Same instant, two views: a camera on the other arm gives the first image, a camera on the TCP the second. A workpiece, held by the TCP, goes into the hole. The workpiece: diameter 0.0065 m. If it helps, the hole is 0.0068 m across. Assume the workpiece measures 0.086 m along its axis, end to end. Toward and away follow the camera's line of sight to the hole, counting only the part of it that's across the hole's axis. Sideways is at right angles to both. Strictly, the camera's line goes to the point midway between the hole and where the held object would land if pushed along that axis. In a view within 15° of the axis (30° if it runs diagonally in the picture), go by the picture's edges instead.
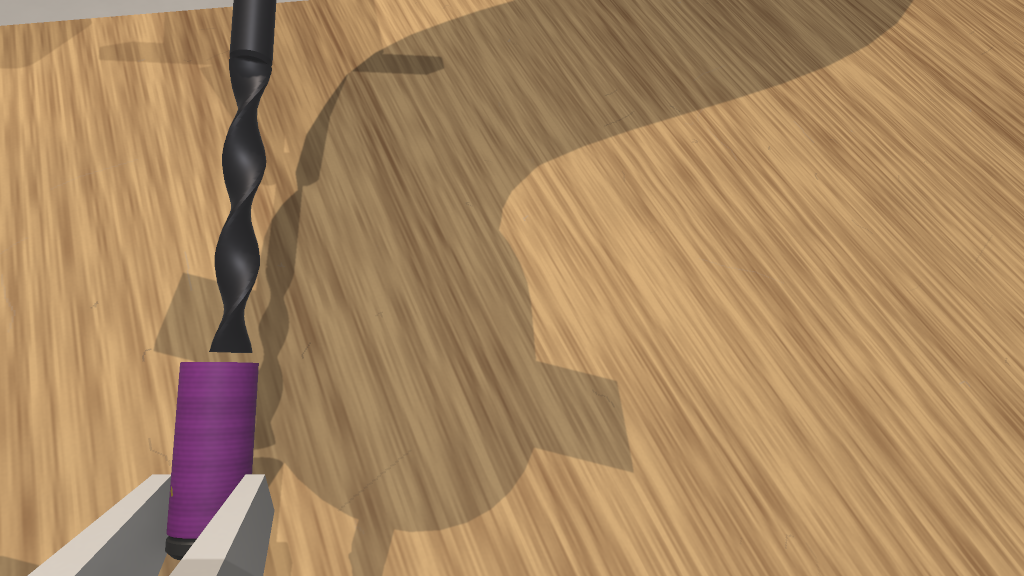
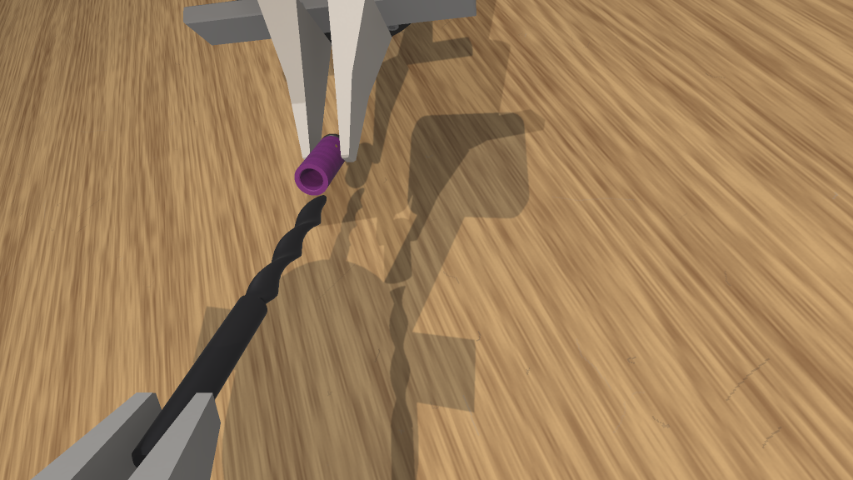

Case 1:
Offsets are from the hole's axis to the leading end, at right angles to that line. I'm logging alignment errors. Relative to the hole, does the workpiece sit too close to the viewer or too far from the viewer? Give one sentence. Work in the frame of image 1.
It sits too far from the viewer.
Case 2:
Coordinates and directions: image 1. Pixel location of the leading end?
(231, 352)
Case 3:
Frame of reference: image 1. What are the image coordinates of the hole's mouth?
(220, 362)
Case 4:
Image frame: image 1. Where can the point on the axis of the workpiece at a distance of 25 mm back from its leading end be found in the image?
(242, 194)
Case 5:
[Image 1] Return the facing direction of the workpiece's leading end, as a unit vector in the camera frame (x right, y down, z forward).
[0.00, 0.99, -0.15]
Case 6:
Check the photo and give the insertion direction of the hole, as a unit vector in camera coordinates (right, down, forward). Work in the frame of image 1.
[0.00, 0.99, -0.15]
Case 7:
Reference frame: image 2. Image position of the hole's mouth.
(311, 180)
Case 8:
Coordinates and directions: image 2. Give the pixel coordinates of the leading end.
(319, 203)
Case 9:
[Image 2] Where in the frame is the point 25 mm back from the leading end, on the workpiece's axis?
(289, 249)
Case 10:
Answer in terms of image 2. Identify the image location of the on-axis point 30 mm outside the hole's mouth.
(271, 233)
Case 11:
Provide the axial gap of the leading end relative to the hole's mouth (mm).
2
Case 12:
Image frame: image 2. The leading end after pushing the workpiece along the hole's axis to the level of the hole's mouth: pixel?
(321, 200)
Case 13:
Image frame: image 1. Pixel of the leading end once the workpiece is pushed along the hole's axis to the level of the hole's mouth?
(230, 364)
